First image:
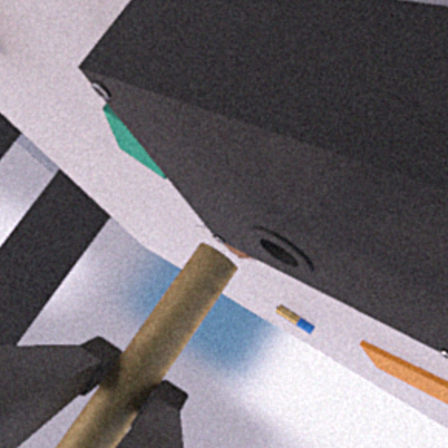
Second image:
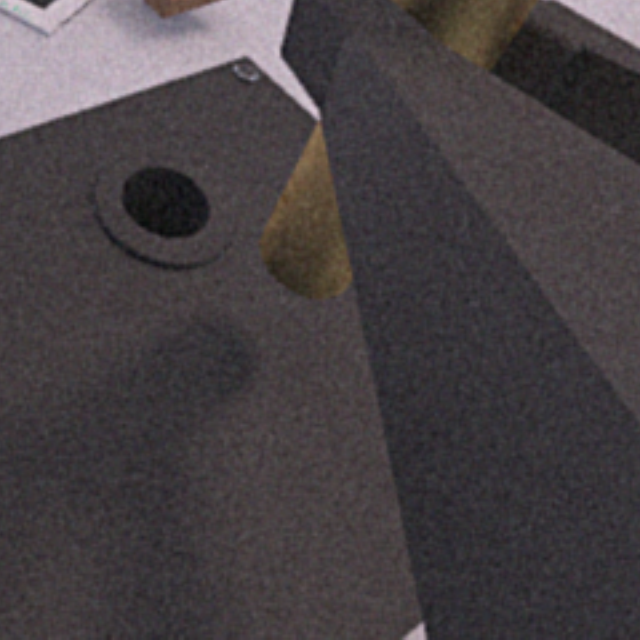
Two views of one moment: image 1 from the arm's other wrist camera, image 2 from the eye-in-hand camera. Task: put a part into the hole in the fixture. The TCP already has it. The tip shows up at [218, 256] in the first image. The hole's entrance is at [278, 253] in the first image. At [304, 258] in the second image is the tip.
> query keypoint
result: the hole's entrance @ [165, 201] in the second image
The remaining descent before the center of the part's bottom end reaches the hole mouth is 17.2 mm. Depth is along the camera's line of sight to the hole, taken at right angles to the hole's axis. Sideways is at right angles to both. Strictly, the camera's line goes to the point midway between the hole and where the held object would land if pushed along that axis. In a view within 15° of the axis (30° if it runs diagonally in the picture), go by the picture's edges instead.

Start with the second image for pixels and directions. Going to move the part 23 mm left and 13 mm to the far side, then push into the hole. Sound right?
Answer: Yes. It's already straight, so go ahead.
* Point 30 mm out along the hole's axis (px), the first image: [231, 324]
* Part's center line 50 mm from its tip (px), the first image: [117, 402]
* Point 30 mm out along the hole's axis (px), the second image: [204, 83]
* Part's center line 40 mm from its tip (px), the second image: [416, 64]
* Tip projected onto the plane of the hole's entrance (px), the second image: [270, 321]
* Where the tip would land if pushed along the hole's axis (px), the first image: [251, 209]

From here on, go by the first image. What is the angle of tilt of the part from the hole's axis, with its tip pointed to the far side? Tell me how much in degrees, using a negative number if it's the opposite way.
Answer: 2

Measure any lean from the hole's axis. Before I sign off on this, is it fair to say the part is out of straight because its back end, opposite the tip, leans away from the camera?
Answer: No
